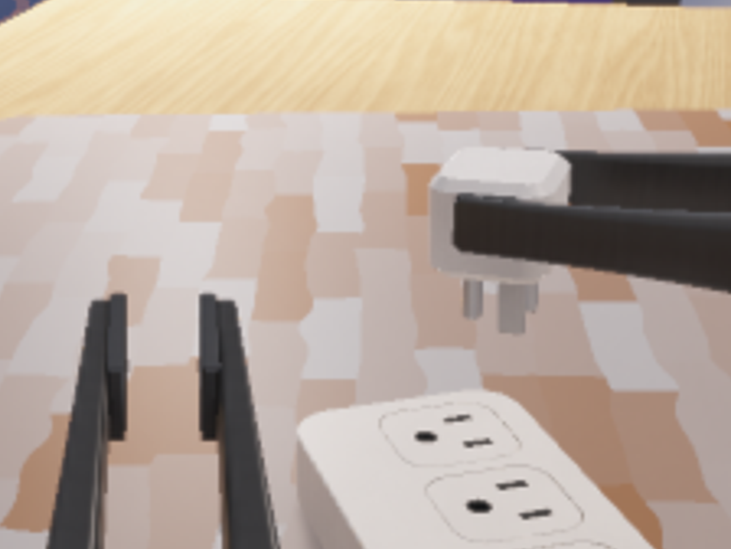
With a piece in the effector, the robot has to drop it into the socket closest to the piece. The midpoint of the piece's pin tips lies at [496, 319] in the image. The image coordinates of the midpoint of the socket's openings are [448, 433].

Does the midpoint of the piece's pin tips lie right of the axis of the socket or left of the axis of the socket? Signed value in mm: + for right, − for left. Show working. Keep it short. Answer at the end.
Bottom at [496, 319], socket at [448, 433]
Gap along the axis ≈ 30.6 mm
Pushed straight in, it lands at [488, 429]
Its miss has a component of 40.2 px right
Scale that way ≈ 4.06 px/mm
Offset = 40.2 / 4.06 = 9.9 mm
Final answer: +9.9
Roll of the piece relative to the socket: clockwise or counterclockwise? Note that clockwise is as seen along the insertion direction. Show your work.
Across its bottom, its midline runs from [462, 315] to [530, 323]
Matched to the socket, that would run from [464, 325] to [527, 314]
So it's rolled about 38° clockwise
Final answer: clockwise
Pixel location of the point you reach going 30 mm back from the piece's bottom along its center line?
[499, 203]
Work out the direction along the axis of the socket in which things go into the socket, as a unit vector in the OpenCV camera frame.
[0.05, 0.89, 0.45]
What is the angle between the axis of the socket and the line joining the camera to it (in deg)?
60 degrees
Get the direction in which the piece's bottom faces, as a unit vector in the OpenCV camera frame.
[0.09, 0.89, 0.45]
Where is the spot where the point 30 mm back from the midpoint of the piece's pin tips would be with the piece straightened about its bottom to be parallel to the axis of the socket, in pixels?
[504, 202]
